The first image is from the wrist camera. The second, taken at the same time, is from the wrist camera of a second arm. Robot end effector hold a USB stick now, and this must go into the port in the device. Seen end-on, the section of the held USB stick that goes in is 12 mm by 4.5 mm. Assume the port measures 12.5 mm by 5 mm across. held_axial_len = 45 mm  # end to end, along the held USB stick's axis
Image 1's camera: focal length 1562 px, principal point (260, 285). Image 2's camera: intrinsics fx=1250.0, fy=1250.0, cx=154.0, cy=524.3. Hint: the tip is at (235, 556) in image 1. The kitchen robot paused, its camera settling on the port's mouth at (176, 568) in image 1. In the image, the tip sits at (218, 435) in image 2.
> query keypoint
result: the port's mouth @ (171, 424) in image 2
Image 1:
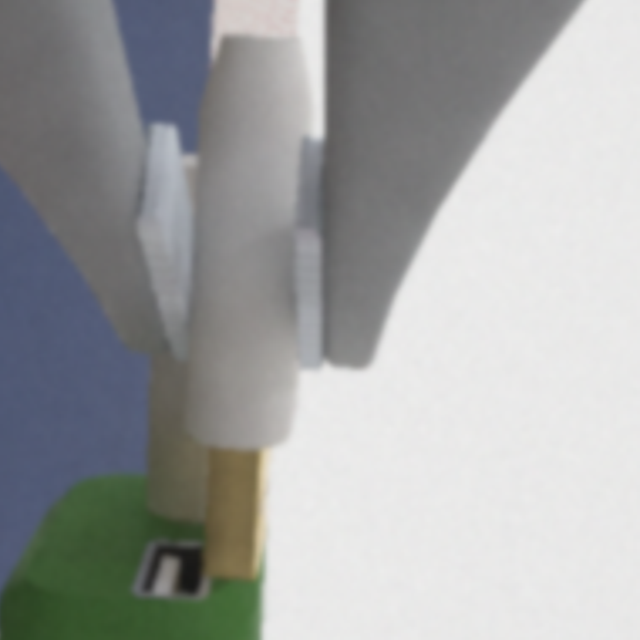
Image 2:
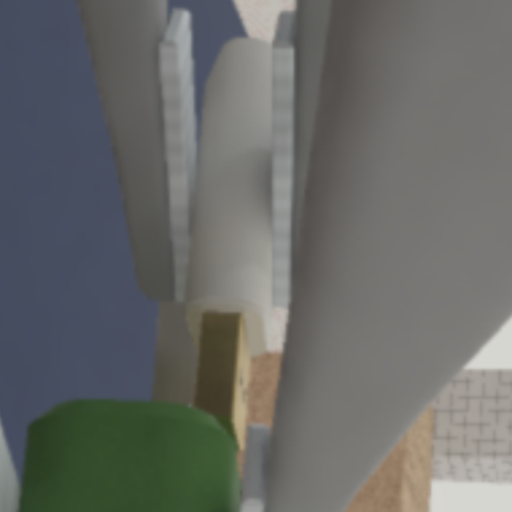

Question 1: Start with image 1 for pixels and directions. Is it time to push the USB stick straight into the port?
No. Roll the USB stick 2.2 degrees counterclockwise, as seen from its back end. Move the USB stick 5.1 mm left and 3.1 mm towards the camera. Then slide it straight in.

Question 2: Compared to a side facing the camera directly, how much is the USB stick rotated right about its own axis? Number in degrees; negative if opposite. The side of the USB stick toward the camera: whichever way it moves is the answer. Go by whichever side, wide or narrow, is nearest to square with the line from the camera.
-4.5
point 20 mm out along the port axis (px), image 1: (183, 341)
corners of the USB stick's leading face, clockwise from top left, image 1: (217, 532), (266, 536), (255, 582), (202, 578)
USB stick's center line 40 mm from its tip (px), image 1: (259, 101)
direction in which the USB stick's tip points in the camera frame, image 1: [-0.05, 0.98, 0.17]
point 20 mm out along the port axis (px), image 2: (185, 253)
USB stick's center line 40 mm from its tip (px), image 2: (246, 108)
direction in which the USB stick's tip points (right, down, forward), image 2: [-0.09, 0.97, -0.23]
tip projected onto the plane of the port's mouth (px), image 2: (218, 436)
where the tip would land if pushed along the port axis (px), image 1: (235, 558)
